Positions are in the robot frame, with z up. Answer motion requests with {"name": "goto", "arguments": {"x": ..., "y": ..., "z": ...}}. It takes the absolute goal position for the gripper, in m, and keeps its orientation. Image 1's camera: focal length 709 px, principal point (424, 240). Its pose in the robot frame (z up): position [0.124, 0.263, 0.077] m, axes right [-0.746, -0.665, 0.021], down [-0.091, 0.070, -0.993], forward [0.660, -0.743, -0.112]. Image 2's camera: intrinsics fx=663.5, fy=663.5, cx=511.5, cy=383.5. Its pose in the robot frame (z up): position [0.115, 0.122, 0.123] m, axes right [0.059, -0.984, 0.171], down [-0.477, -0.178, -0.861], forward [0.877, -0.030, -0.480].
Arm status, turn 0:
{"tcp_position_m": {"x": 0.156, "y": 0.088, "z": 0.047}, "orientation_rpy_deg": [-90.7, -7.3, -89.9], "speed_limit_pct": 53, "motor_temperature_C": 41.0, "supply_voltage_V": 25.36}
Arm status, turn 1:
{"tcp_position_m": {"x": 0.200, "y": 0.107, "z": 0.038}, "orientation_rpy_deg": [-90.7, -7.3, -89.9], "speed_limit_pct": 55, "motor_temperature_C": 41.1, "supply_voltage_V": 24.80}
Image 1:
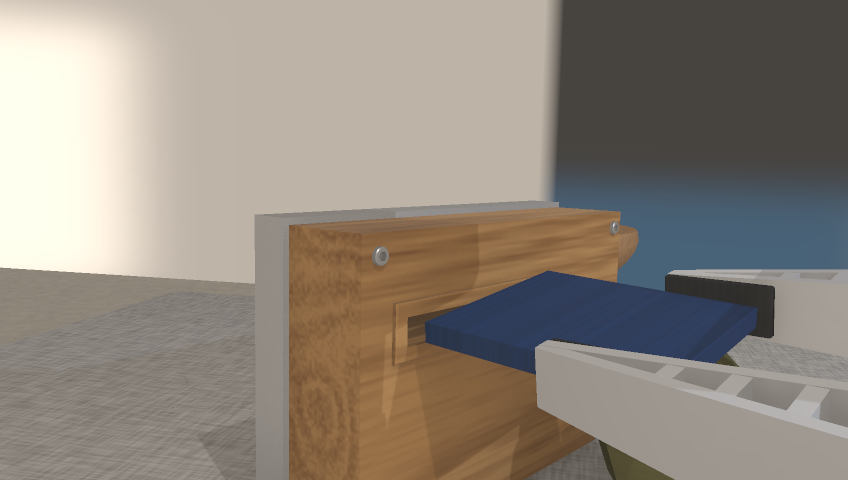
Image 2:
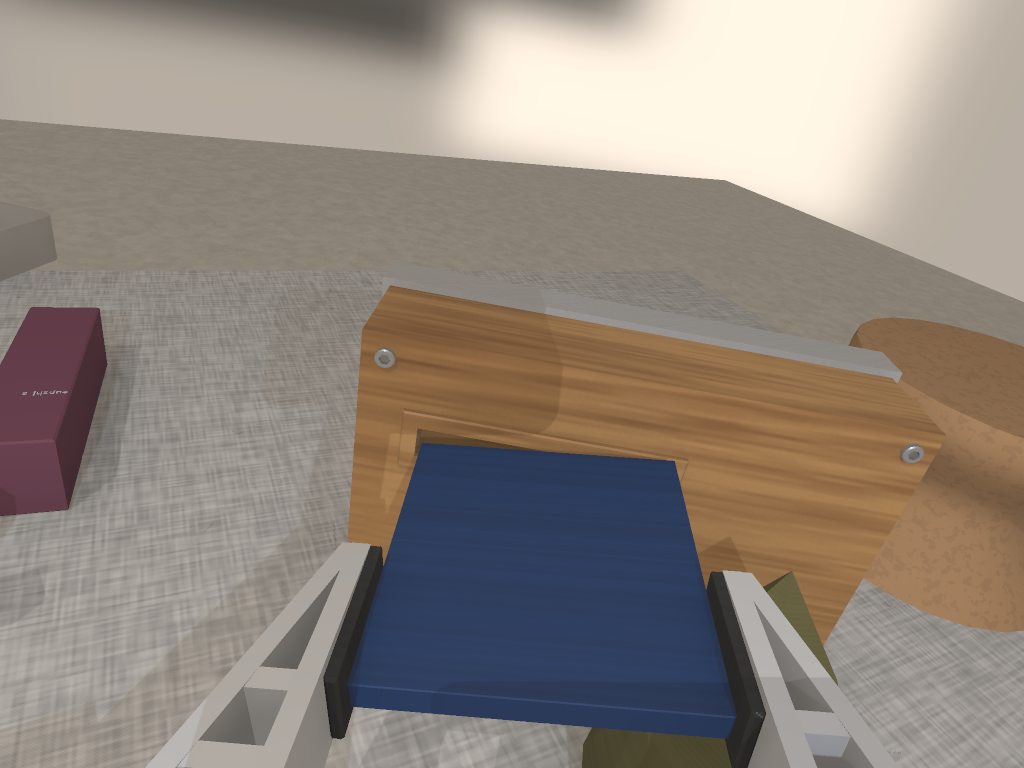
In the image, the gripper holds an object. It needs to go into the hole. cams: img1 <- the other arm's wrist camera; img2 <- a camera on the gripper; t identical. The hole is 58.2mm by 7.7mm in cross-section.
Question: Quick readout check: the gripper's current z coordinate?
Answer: 0.038
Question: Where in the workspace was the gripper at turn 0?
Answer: {"x": 0.156, "y": 0.088, "z": 0.047}
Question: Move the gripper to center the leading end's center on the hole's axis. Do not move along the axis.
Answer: {"name": "goto", "arguments": {"x": 0.200, "y": 0.108, "z": 0.034}}
